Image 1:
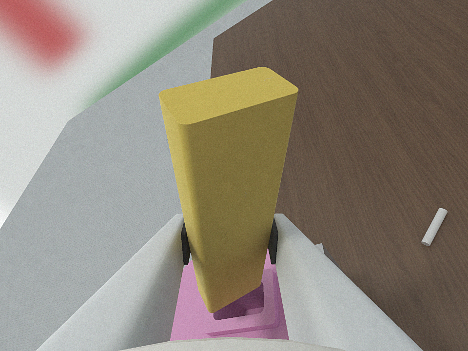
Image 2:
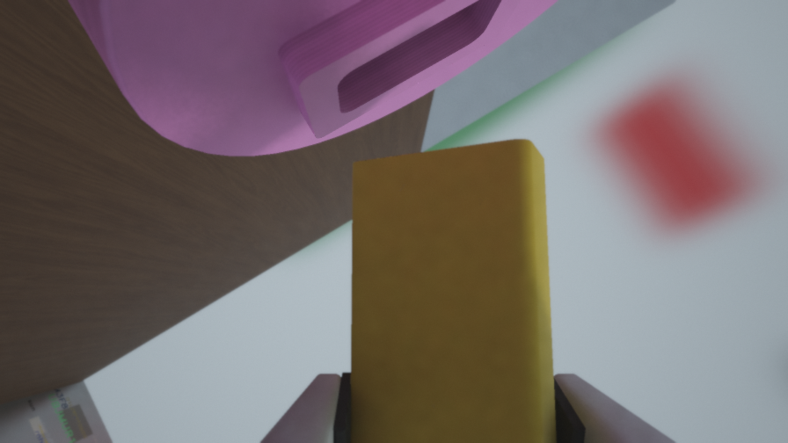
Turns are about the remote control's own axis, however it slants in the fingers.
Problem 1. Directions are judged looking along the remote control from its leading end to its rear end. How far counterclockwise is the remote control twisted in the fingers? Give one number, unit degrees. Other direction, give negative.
-29

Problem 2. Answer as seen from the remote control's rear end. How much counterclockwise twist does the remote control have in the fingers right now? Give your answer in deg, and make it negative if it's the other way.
29
